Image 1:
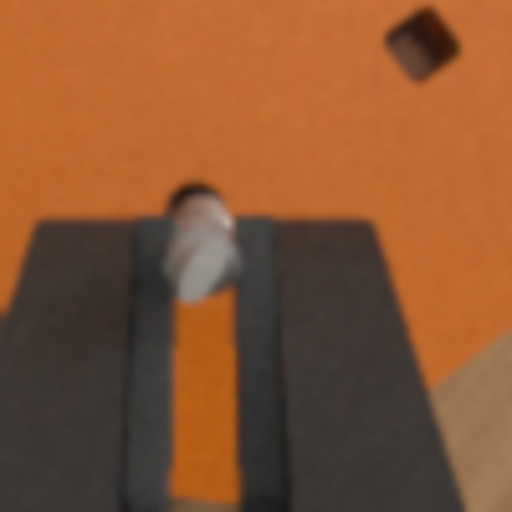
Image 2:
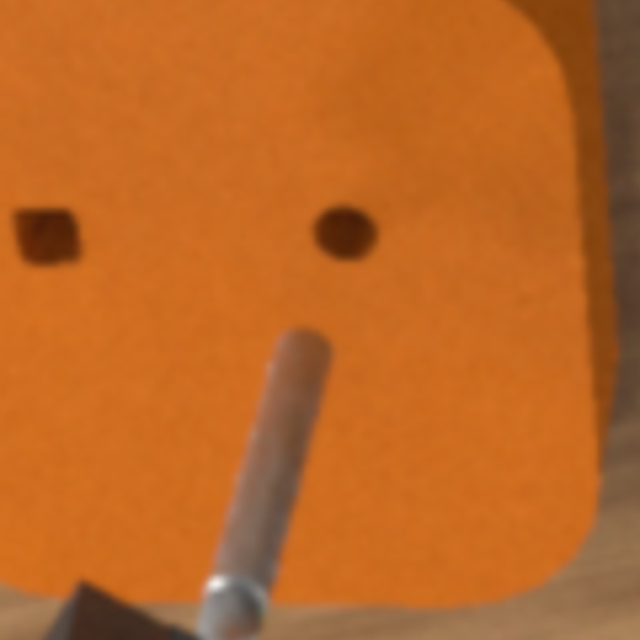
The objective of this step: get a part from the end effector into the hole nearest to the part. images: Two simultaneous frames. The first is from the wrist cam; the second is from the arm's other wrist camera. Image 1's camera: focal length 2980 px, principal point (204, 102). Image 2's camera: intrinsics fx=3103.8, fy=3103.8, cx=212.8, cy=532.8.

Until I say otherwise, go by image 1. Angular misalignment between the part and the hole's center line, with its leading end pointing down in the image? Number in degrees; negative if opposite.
-1
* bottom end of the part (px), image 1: (203, 222)
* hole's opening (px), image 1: (195, 212)
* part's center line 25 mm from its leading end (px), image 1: (203, 241)
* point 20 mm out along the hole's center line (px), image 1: (194, 221)
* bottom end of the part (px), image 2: (306, 348)
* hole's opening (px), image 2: (345, 234)
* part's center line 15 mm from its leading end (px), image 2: (264, 500)
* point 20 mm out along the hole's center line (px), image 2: (293, 422)
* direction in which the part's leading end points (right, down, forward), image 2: [0.18, -0.62, 0.76]
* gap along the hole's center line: 13.3 mm
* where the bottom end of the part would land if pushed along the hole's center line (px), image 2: (340, 226)
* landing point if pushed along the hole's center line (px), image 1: (203, 216)
